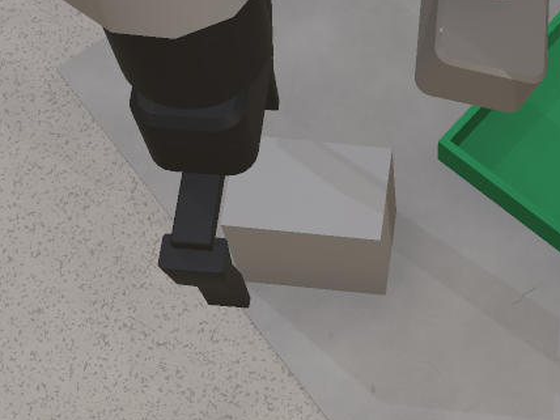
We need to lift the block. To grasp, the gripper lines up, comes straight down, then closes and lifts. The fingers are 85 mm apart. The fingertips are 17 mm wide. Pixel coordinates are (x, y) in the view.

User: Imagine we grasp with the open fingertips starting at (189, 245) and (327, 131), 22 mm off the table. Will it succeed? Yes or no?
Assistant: No
